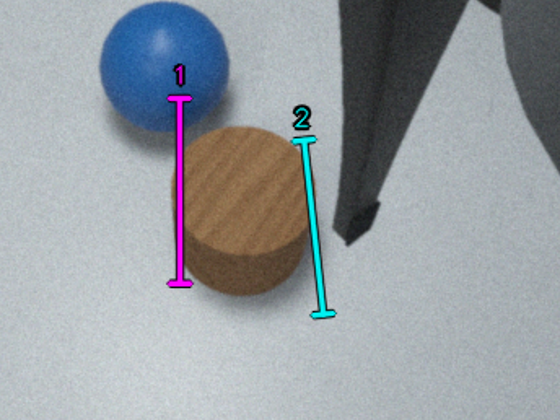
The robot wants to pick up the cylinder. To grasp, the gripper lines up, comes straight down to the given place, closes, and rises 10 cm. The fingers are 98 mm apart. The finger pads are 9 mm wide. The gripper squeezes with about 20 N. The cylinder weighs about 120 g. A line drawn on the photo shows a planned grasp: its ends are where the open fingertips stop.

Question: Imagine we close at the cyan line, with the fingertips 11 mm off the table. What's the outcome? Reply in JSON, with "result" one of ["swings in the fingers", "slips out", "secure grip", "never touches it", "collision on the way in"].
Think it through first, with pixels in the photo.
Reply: Open fingertips: (323, 314) and (304, 140)
Way in: clear.
The fingers overlap it by 40 mm from their tips.
They meet a corner or a slope.
That's too steep for friction to hold.
Answer: {"result": "slips out"}
